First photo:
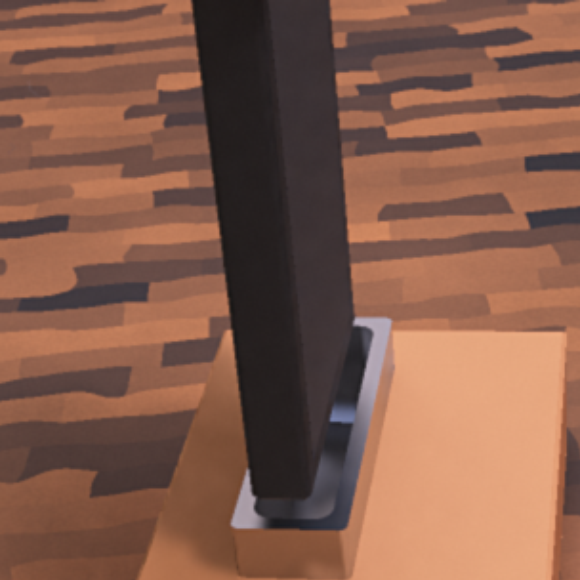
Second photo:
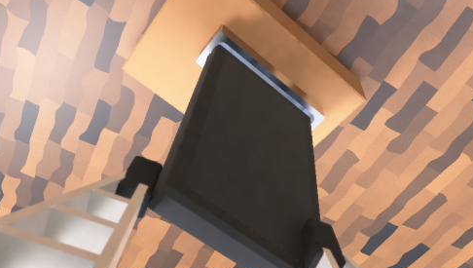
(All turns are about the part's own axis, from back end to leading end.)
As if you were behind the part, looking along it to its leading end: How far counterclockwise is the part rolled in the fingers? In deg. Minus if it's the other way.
-18
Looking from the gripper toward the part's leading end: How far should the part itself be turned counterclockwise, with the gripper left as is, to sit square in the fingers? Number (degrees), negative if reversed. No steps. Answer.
+18
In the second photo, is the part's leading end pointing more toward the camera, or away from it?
away
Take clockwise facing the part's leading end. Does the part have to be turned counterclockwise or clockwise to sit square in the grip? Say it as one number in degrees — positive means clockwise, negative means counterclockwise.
+18
